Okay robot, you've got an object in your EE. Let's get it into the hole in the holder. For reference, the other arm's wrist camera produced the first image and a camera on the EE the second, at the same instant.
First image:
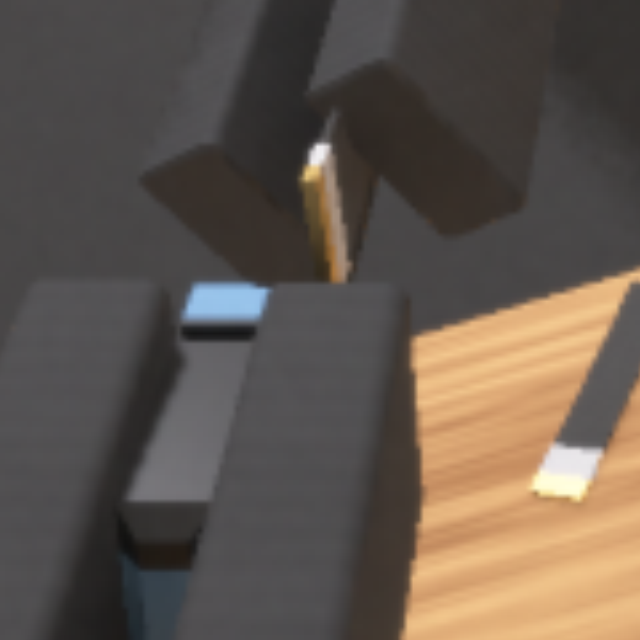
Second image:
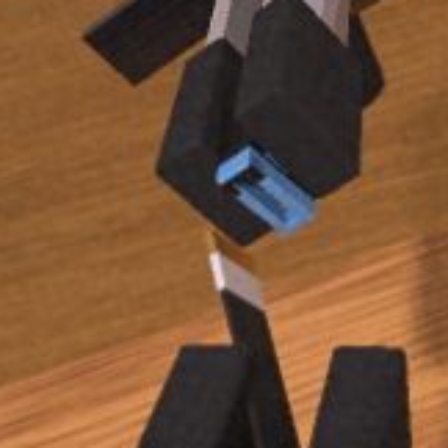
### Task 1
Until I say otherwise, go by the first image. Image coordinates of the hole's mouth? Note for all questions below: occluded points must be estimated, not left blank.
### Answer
(248, 374)

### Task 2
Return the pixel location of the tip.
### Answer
(319, 246)

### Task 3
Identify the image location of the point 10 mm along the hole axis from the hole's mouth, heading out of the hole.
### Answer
(274, 292)

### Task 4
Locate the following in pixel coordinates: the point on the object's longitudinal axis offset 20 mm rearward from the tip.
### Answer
(344, 170)

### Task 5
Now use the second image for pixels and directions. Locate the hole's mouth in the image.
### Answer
(267, 201)

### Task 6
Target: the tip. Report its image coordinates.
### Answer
(229, 245)

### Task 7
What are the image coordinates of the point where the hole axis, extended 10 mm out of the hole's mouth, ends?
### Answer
(267, 247)

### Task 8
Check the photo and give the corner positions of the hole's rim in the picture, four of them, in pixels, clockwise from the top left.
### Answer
(235, 184), (248, 176), (298, 218), (286, 225)

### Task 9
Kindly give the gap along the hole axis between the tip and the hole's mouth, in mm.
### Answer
10.3 mm

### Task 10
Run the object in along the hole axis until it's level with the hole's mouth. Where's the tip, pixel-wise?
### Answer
(231, 199)

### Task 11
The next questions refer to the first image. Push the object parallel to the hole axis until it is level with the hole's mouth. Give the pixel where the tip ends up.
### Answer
(295, 328)

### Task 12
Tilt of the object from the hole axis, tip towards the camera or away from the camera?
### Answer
towards

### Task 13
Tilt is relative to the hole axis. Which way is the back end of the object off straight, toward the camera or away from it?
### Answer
Away from the camera, by 16°.

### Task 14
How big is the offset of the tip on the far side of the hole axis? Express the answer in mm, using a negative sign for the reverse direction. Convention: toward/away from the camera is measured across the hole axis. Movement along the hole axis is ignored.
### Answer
-5.0

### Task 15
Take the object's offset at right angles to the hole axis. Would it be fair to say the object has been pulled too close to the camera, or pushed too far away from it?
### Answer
pulled

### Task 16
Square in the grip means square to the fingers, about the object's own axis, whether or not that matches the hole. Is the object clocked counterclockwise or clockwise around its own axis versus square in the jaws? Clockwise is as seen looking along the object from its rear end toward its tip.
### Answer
counterclockwise
